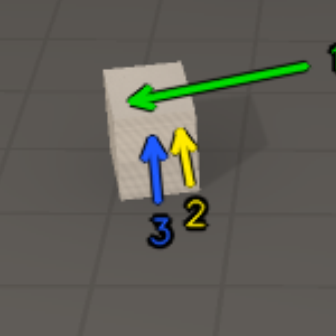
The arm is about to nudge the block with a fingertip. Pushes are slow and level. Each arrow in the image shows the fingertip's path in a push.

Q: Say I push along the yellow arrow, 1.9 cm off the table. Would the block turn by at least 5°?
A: Yes
